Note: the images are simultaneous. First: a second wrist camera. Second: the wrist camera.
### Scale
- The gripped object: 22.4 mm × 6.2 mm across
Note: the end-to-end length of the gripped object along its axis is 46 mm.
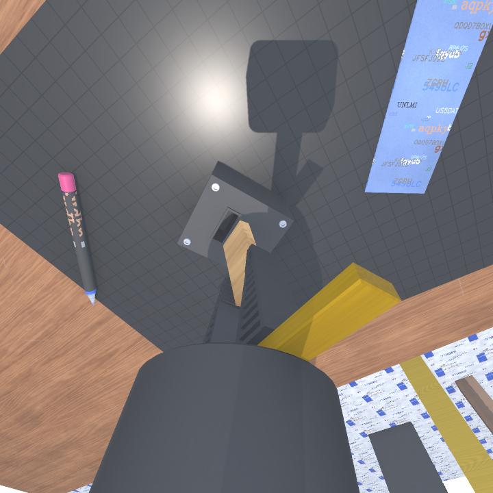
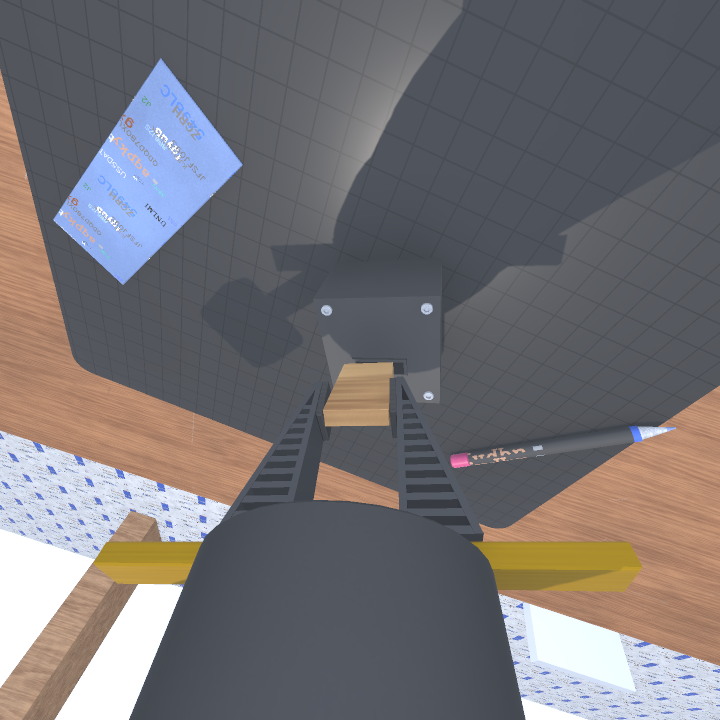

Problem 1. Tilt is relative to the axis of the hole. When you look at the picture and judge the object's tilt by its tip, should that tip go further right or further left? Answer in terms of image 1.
The tip should go further right.
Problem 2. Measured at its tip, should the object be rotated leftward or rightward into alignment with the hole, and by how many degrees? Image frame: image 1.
Rightward, 14.0°
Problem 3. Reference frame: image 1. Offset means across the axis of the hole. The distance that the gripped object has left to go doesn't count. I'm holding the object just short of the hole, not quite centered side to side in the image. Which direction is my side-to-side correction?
Leftward.
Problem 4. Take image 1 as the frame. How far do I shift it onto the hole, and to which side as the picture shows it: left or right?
7.0 mm to the left
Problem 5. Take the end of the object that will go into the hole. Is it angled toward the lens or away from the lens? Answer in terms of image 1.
Toward the lens
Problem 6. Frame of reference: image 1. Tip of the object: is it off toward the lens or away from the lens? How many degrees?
Toward the lens, 12.9°
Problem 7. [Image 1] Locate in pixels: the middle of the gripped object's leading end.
[235, 234]
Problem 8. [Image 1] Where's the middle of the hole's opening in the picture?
[225, 227]
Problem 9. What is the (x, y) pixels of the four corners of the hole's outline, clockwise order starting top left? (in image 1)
[228, 210], [238, 215], [222, 243], [212, 238]
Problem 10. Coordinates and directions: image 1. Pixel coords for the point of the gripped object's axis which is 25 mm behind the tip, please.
[243, 263]
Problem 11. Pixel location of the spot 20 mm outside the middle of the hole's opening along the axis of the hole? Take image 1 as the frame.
[222, 242]
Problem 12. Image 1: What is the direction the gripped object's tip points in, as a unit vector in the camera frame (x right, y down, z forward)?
[-0.21, -0.69, 0.69]
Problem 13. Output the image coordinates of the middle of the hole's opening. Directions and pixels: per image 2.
[379, 368]
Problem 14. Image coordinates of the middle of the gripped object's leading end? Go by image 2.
[368, 369]
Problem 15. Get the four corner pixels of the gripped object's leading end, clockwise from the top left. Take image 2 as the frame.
[344, 363], [393, 362], [393, 374], [345, 376]
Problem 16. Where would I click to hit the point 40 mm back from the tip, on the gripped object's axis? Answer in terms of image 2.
[358, 409]
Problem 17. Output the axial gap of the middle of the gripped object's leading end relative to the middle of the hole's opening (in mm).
9.0 mm
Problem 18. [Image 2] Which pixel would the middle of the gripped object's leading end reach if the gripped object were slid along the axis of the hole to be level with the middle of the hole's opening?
[372, 357]
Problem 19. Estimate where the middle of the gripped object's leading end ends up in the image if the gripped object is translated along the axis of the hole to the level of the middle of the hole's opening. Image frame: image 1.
[235, 228]
